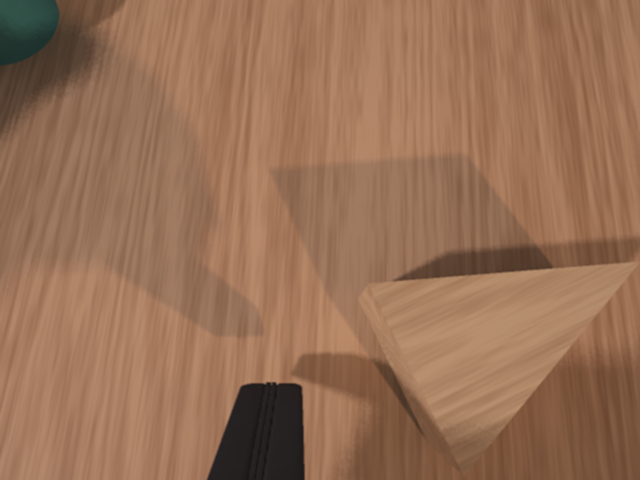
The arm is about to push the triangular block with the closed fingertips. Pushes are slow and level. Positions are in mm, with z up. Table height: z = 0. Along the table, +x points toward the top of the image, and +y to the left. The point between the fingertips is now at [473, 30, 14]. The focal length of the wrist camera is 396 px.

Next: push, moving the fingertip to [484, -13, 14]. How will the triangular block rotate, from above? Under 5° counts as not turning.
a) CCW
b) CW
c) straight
c

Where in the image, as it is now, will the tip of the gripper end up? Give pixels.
[428, 348]

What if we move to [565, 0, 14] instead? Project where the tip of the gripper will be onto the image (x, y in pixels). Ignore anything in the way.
[372, 94]

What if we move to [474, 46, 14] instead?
[213, 387]
